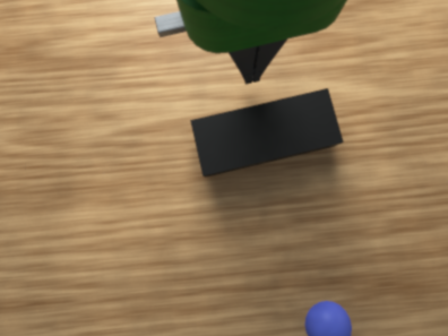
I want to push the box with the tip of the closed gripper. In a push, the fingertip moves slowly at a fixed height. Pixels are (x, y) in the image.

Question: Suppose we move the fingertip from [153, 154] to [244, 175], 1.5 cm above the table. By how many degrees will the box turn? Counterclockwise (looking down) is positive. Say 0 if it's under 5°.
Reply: 22
